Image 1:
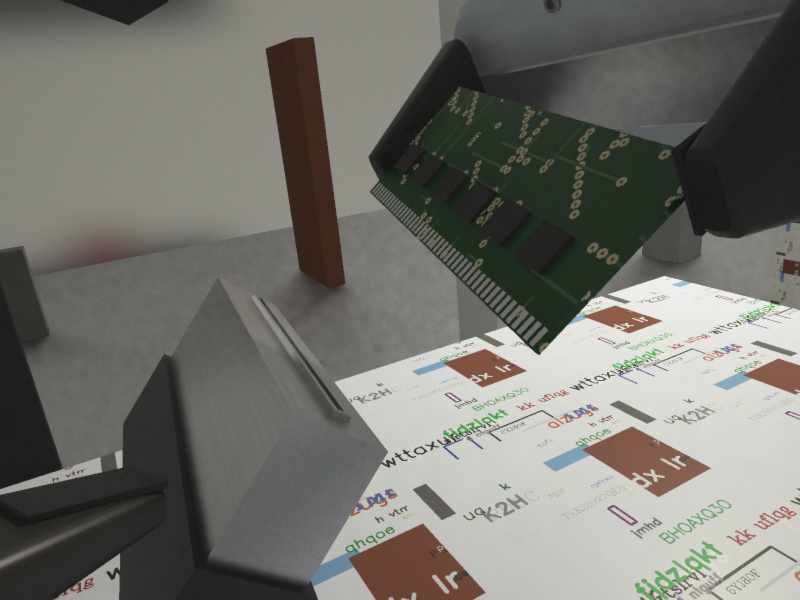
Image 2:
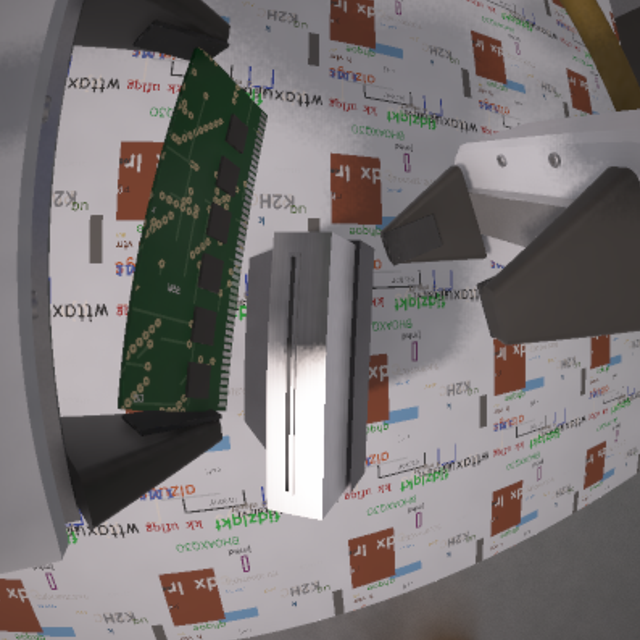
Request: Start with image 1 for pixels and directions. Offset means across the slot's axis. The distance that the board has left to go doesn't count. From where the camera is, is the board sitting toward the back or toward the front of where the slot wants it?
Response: front

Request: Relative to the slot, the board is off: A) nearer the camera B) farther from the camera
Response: A

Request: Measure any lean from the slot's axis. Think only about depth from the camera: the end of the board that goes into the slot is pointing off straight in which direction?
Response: Away from the camera

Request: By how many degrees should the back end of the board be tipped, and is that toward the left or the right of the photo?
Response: 10°, toward the left.

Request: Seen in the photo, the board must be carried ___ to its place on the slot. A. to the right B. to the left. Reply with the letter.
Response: B

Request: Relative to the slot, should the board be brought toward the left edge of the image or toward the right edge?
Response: It should be brought toward the left edge.

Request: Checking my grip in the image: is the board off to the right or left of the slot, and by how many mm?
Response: Right, 18.1 mm
